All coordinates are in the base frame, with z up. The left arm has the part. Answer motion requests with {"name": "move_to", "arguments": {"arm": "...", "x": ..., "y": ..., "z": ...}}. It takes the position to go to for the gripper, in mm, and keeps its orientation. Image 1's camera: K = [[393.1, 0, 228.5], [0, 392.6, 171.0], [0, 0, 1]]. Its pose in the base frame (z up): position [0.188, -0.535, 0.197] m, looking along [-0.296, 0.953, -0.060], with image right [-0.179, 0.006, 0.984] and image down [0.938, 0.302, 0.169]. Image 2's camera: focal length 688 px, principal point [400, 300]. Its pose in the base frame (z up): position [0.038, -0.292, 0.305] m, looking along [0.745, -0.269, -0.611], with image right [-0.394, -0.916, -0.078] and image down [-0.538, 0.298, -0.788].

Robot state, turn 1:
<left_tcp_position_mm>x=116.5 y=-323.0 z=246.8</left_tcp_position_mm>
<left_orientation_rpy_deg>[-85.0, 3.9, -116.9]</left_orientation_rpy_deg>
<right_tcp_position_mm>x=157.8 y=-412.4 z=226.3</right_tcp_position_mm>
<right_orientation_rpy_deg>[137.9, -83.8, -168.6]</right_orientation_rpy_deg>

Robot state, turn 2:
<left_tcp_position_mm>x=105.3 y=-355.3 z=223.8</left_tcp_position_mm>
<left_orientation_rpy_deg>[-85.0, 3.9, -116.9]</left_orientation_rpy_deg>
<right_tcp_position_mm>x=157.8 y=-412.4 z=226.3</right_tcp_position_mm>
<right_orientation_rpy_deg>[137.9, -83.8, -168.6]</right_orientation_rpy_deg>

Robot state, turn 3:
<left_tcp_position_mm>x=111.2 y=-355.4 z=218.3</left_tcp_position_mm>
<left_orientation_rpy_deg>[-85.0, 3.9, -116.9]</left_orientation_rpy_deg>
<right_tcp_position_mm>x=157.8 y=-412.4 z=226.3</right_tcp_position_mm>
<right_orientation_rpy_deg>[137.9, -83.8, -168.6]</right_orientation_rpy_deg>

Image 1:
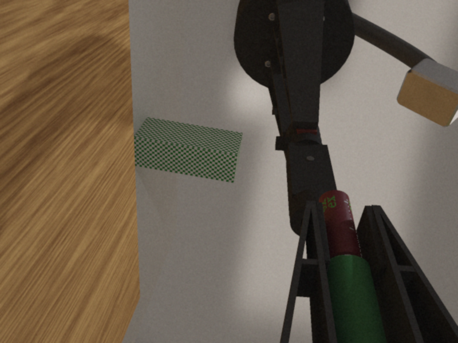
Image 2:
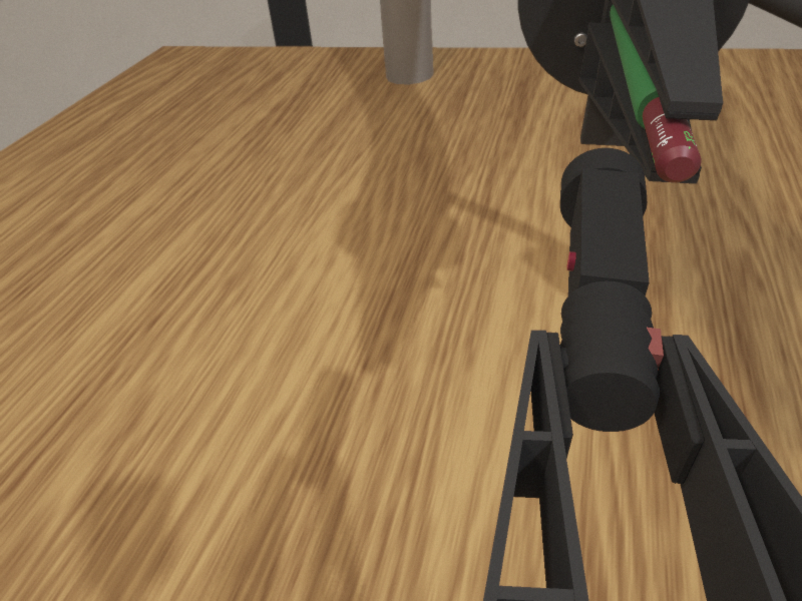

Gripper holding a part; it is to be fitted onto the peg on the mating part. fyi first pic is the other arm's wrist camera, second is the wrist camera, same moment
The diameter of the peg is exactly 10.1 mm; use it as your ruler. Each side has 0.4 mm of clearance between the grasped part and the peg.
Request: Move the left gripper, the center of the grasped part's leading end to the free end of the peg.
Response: {"name": "move_to", "arguments": {"arm": "left", "x": 104.7, "y": -372.0, "z": 220.3}}

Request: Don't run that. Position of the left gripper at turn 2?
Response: x=105.3 y=-355.3 z=223.8

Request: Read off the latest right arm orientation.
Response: [137.9, -83.8, -168.6]
